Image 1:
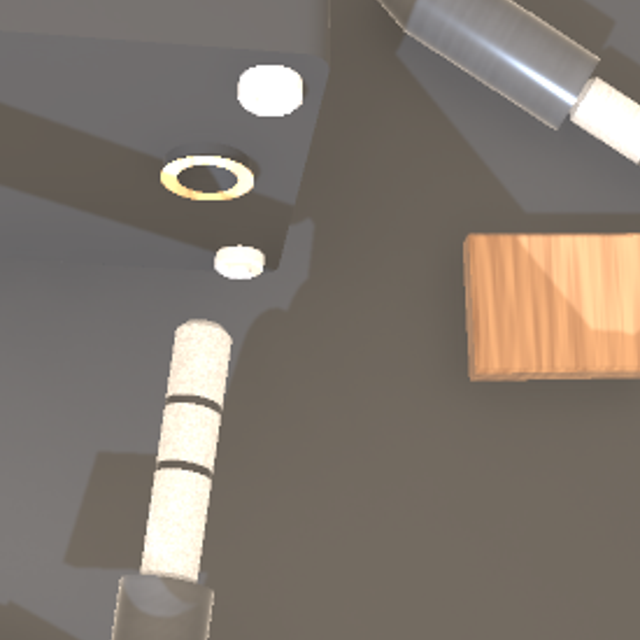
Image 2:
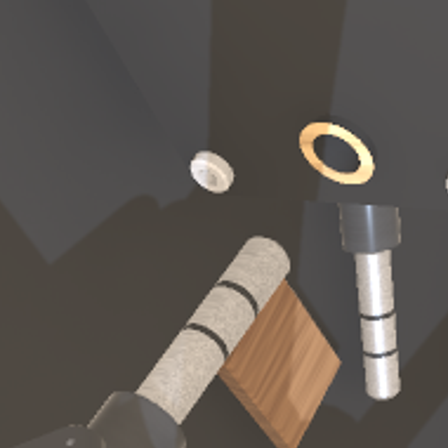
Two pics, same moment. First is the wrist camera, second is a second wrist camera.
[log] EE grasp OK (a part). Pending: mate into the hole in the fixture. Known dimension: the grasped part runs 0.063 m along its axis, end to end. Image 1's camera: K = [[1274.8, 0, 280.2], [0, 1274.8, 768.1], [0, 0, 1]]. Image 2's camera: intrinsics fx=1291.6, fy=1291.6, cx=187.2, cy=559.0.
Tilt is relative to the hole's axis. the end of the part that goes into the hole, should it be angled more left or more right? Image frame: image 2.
left
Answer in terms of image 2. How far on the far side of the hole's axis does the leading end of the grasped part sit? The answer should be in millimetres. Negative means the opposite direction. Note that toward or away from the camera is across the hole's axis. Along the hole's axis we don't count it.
0
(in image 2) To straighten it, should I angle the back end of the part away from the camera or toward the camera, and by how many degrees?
Away from the camera, 7 degrees
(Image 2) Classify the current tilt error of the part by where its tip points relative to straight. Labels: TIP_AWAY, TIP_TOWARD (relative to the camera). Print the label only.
TIP_AWAY
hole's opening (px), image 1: (207, 178)
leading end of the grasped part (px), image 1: (205, 328)
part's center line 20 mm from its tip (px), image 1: (180, 499)
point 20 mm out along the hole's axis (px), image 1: (204, 354)
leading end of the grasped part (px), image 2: (271, 251)
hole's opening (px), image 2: (336, 154)
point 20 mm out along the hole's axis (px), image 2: (262, 272)
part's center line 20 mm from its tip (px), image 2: (190, 363)
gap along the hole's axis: 17 mm
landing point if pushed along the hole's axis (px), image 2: (332, 153)
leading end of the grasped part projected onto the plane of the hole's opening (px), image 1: (207, 181)
